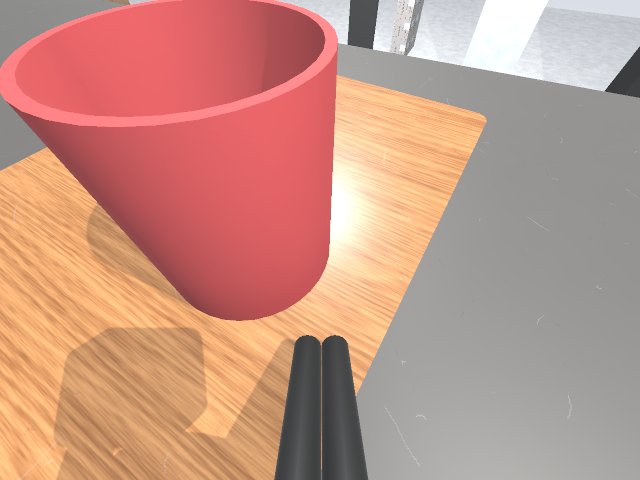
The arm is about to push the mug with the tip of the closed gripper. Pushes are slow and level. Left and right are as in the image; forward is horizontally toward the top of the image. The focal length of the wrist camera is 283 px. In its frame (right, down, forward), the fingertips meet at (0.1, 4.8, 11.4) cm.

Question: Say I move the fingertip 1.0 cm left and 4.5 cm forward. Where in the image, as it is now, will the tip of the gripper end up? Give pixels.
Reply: (300, 263)

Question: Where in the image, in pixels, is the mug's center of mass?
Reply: (236, 181)

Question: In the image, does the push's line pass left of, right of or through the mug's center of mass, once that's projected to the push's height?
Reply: Right of it

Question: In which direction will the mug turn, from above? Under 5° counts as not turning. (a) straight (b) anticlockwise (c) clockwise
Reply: b

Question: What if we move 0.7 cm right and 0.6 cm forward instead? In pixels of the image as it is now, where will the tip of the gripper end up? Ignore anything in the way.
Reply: (336, 341)

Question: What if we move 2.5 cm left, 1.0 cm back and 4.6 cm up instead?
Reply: (223, 353)
